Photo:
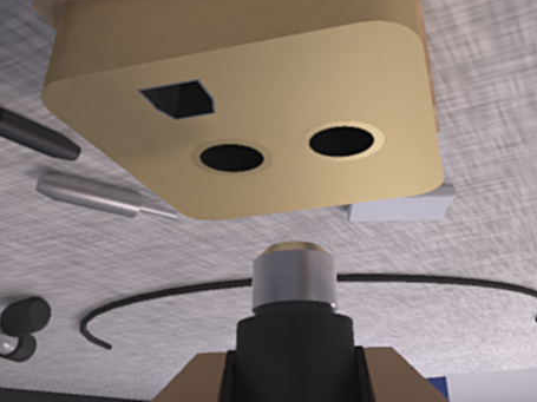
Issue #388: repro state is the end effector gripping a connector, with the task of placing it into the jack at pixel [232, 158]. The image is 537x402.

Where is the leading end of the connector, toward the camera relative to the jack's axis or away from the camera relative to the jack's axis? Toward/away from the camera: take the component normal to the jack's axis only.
Toward

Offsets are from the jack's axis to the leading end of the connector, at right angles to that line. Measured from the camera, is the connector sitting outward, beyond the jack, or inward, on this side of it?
Inward

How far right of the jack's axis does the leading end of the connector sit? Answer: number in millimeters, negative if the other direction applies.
+14

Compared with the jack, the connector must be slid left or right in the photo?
Left

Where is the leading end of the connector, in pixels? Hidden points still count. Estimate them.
(294, 250)

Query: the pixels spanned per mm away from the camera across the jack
1.7

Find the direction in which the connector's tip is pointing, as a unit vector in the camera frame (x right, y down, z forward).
[-0.04, -0.86, 0.51]

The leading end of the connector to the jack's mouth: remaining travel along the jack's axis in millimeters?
32 mm

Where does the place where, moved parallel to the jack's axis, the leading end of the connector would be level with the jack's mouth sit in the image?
(292, 112)
